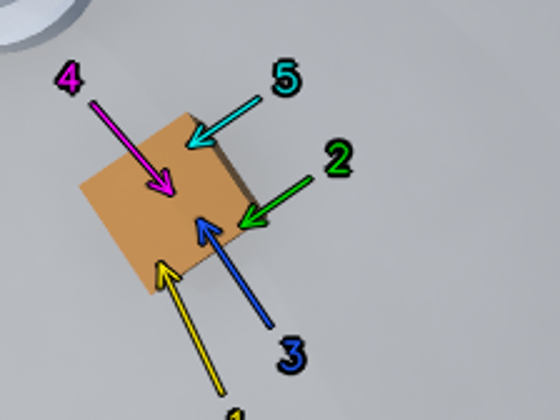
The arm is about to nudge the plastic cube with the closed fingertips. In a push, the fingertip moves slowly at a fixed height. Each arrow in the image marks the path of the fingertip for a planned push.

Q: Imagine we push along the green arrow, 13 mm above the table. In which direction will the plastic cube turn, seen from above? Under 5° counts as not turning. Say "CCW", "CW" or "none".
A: CW
